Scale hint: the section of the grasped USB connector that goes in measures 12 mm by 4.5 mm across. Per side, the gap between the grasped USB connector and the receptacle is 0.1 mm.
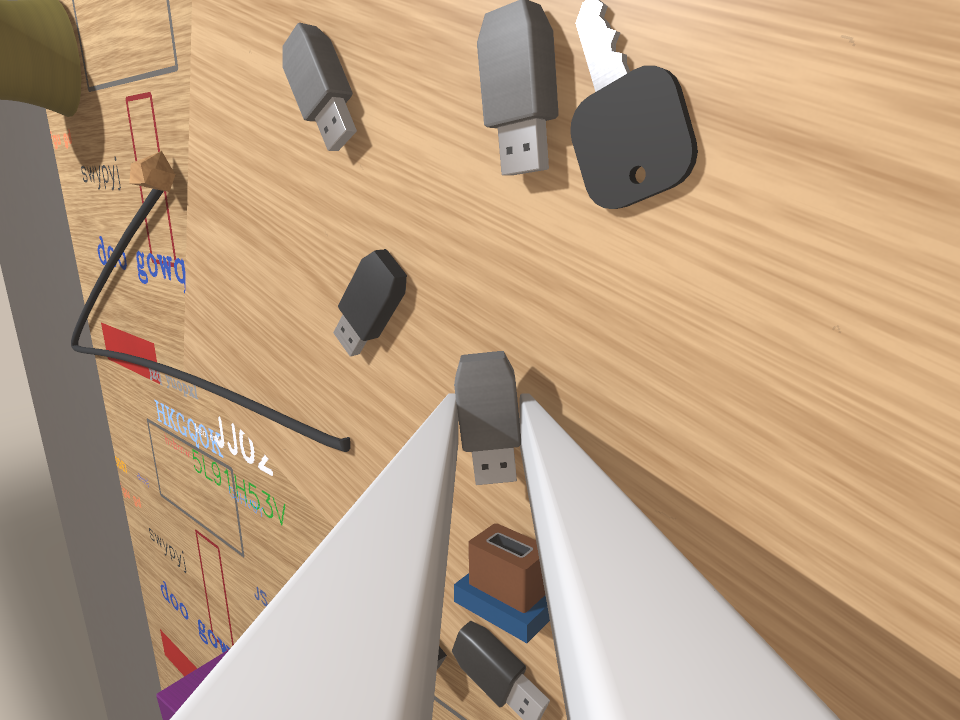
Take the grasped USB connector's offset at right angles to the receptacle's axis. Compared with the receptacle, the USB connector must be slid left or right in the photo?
Right

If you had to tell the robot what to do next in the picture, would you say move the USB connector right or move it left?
I'd say move it right.

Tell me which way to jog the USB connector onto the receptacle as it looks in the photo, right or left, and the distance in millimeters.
Right, 3.9 millimeters

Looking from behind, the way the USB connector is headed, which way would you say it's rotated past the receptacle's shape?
Counterclockwise.

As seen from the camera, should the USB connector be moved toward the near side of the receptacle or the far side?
near

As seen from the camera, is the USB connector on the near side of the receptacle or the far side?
far

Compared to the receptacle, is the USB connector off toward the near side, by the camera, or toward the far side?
Toward the far side, 5.7 mm.

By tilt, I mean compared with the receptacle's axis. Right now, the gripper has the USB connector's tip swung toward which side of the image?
Right
